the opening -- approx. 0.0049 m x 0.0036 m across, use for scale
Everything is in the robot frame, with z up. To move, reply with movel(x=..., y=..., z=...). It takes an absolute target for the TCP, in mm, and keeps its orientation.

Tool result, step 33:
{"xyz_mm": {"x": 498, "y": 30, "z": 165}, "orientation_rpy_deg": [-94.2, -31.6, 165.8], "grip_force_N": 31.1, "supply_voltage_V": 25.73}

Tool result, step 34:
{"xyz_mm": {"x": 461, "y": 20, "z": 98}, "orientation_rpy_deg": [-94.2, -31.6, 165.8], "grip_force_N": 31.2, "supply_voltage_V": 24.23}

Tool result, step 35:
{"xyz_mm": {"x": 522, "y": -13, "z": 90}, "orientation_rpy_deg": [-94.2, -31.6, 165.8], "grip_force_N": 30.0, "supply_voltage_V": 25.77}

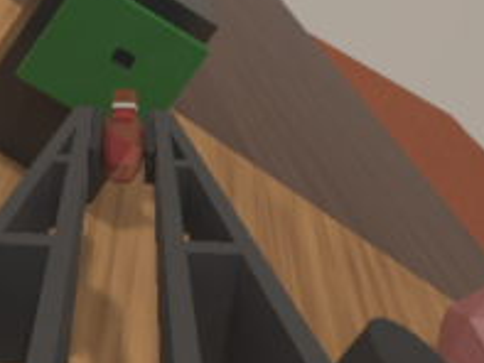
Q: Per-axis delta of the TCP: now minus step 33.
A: {"x": 24, "y": -43, "z": -75}

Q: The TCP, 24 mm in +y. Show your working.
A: Now at {"x": 522, "y": -13, "z": 90}
Move by {"x": 0, "y": 24, "z": 0}
x: 522 + 0 = 522
y: -13 + 24 = 11
z: 90 + 0 = 90
Final answer: movel(x=522, y=11, z=90)

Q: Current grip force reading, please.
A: 30.0 N
